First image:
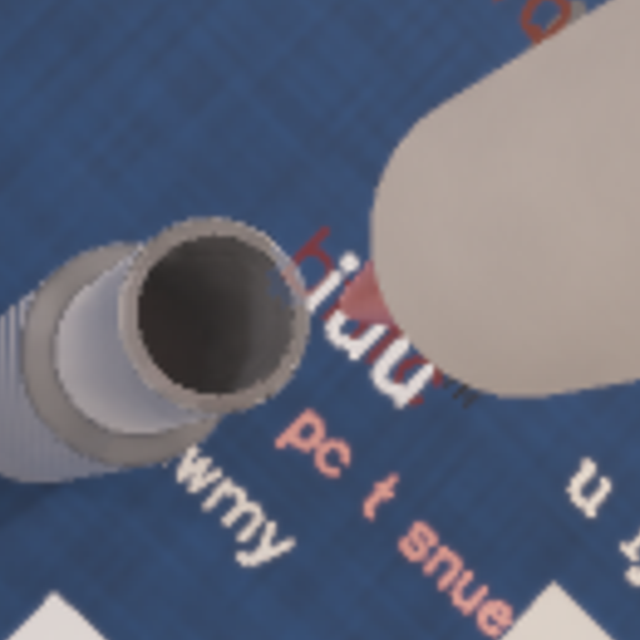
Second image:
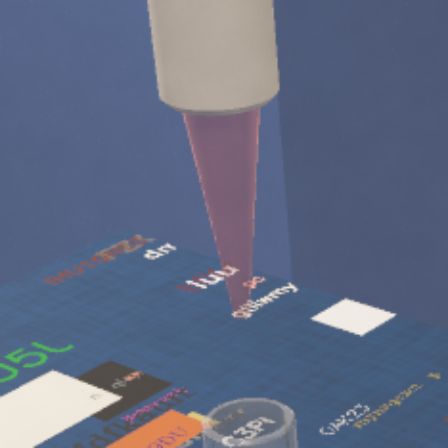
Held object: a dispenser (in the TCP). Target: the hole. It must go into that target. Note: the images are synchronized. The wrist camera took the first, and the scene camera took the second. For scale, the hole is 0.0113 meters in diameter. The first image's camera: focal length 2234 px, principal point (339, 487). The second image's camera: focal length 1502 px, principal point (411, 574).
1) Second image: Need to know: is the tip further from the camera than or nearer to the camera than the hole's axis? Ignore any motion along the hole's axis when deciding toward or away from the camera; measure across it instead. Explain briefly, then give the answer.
The second image: tip at (241, 315), hole at (248, 419)
The first image: tip at (354, 304), hole at (216, 315)
Let g be the gap along the axis, d the offset away from the second image's camera, and s the offset to the right in the second image
s ≈ 0.6 mm
In the second image it looks 15.0 mm out along the axis: 0.87 g + 0.49 d = 15.0
In the first image it looks 8.4 mm out along the axis: 0.23 g + 0.89 d - 0.4 s = 8.4
Solving: g = 13.8 mm, d = 6.1 mm
Final answer: further
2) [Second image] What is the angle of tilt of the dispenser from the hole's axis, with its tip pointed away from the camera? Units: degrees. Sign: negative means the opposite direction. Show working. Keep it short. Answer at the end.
If it were straight, the dispenser would be seen about 65° from end-on
It's seen about 64° from end-on
Its tail end leans 65 - 64 = 1° nearer to the camera, so its tip points further from the camera
Final answer: 1
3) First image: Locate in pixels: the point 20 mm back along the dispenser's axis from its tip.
(446, 269)
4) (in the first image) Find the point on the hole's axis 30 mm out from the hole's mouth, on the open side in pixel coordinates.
(323, 264)
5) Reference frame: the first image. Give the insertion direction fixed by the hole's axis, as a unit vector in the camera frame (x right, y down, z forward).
[-0.26, 0.02, 0.97]
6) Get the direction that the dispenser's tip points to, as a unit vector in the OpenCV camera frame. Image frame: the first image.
[-0.25, 0.02, 0.97]
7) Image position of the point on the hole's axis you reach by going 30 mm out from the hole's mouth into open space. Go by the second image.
(228, 225)
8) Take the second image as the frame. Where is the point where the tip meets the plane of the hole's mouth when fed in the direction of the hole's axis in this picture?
(250, 398)
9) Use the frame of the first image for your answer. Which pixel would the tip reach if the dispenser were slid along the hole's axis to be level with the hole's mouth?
(304, 323)
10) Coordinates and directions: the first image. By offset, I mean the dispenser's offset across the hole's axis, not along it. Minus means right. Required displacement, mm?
6.3 mm
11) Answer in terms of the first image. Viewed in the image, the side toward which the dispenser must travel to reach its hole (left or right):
Left
